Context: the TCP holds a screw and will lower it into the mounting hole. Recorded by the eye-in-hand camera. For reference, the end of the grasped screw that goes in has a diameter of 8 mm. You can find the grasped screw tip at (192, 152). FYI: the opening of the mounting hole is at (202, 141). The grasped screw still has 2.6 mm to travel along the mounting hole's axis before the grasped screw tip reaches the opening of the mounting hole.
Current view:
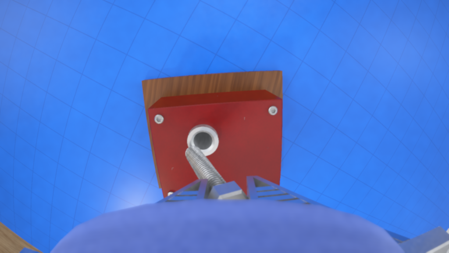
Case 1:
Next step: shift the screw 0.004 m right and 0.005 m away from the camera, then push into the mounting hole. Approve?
Not yet. That move goes the wrong way. Tilt the screw's back end 17 deg left and 3 deg away from the camera, pivoting on its tip. Shift the screw 0.004 m right and 0.005 m towards the camera. Then guide it straight in.
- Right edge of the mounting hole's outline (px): (212, 142)
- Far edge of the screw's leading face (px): (192, 160)
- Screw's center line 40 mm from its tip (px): (221, 194)
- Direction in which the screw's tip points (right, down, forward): [-0.37, -0.26, 0.89]
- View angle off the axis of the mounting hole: 21 deg
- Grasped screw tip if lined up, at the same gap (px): (202, 143)
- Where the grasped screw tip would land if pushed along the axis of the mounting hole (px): (193, 150)
